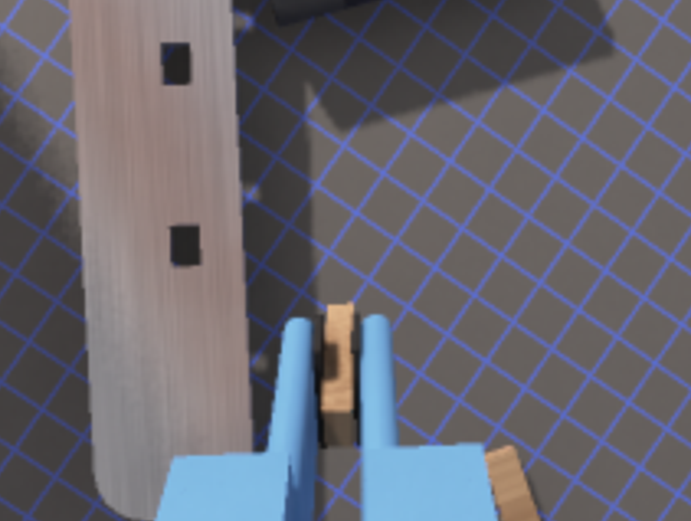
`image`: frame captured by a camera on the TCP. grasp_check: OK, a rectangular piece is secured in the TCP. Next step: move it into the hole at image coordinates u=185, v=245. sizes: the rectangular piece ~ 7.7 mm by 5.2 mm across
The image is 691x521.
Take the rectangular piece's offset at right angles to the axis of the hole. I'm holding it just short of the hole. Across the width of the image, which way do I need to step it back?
To the left.

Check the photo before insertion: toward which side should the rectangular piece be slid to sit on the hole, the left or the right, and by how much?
The left, 33 mm

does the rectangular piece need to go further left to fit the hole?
yes

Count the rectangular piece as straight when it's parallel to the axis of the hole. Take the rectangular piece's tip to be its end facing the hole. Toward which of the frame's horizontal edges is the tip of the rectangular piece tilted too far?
Toward the top edge

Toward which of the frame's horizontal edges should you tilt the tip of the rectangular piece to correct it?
Toward the bottom edge

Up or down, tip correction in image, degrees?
Down 24°

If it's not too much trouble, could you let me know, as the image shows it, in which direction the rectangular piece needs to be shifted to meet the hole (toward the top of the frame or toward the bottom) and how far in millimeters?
Toward the top of the frame, 16 mm

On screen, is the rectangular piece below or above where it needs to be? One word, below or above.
below

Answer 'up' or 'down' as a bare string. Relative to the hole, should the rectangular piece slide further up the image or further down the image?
up
